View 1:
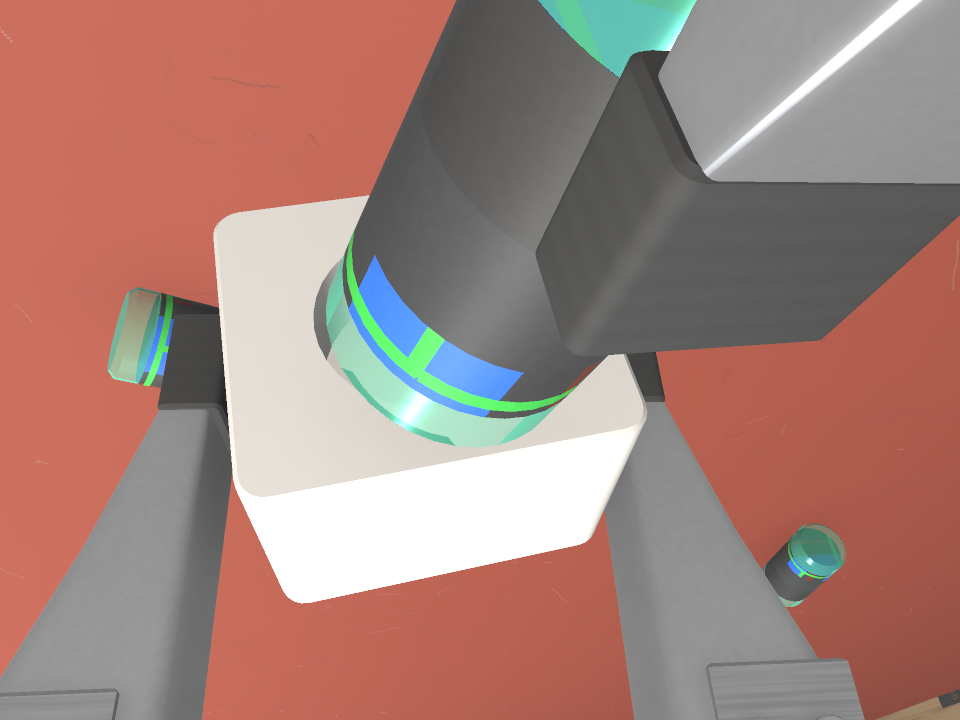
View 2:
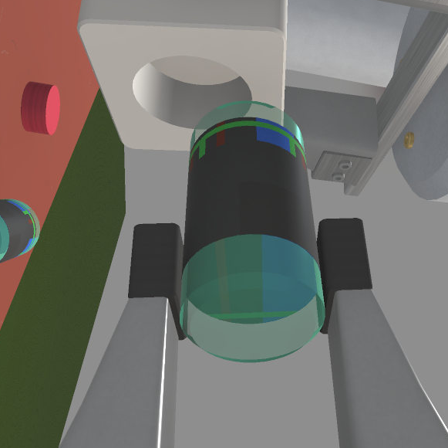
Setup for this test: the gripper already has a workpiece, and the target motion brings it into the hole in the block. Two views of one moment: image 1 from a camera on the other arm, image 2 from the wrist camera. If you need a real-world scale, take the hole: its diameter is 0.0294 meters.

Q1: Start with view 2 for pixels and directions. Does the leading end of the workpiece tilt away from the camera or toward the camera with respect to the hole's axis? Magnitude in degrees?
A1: away, 20°
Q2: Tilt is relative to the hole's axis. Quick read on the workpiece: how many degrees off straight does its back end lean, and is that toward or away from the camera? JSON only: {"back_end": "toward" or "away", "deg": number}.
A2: {"back_end": "toward", "deg": 20}
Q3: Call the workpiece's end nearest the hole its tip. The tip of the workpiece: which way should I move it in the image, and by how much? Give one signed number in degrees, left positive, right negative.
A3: -2°
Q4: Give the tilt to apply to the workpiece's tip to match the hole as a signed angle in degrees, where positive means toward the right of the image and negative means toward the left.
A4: +2°
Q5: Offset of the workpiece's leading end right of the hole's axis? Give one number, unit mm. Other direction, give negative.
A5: 14.0
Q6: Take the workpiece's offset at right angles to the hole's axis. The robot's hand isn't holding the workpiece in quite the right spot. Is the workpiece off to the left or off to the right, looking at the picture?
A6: It's off to the right.
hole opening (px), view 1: (426, 311)
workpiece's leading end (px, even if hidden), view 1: (443, 342)
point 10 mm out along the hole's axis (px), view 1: (426, 262)
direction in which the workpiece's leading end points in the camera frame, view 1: [-0.40, 0.52, 0.76]
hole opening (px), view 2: (193, 95)
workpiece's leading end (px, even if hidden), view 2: (247, 144)
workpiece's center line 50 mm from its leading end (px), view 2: (252, 305)
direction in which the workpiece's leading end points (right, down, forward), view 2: [-0.08, -0.75, 0.66]
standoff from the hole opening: 12.9 mm
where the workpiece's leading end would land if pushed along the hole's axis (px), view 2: (249, 100)
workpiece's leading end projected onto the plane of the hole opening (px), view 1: (441, 402)
